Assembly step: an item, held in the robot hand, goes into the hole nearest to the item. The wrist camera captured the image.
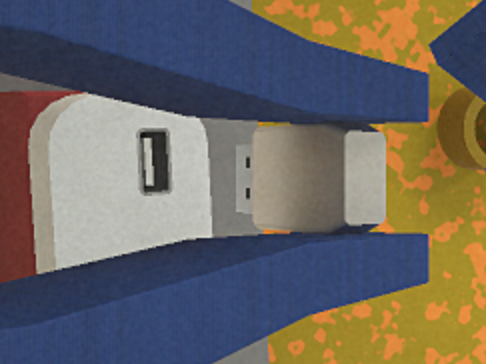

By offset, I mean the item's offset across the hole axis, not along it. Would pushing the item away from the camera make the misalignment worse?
Yes

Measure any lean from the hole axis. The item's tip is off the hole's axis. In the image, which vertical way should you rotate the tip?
Up

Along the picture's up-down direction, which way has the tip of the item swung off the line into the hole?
Downward

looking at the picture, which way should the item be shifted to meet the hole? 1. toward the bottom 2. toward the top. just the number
2

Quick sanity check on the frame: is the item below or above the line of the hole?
Below

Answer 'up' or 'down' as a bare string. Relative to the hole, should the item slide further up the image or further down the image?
up

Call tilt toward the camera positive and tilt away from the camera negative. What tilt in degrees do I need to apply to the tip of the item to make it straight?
+2.3°

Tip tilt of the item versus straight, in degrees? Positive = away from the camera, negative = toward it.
+2.3°

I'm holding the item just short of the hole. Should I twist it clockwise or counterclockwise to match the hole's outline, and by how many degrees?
Counterclockwise, 3.8 degrees.

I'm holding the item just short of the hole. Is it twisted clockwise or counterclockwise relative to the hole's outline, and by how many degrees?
Clockwise, 3.8 degrees.
